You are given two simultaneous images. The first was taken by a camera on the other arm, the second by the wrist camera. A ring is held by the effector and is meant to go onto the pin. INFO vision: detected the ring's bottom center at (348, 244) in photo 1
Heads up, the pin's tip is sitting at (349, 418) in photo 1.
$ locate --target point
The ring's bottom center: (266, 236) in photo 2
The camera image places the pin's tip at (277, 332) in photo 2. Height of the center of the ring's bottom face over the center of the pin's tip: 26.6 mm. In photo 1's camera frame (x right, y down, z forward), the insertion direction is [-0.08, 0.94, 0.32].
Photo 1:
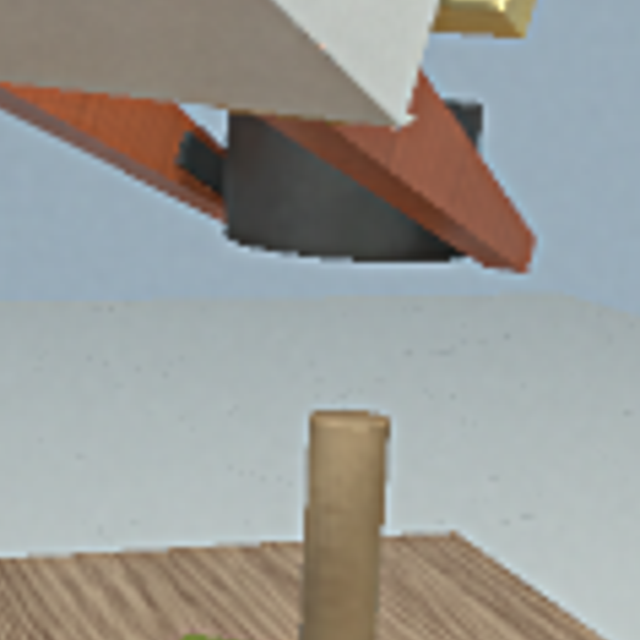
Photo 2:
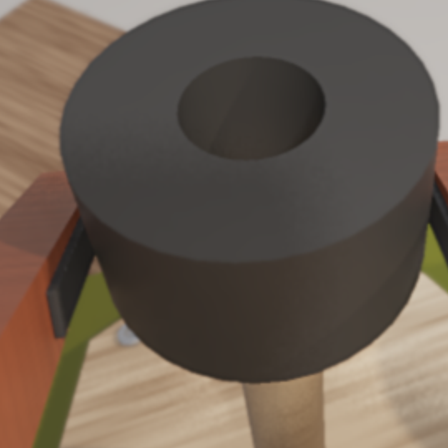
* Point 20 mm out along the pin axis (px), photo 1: (356, 287)
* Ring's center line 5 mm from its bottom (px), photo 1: (350, 209)
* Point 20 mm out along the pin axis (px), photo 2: (268, 248)
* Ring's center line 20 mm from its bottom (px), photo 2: (252, 113)
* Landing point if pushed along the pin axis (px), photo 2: (278, 350)
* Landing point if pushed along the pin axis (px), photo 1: (339, 421)
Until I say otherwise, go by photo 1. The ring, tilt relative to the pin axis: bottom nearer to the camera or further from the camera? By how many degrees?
0 deg
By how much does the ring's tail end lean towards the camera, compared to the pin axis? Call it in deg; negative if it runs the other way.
0
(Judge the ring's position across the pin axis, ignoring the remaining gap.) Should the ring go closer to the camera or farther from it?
Farther
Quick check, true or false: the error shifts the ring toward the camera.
True
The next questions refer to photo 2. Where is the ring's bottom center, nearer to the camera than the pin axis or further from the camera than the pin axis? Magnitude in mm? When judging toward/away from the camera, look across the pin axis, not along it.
Nearer, 2.9 mm
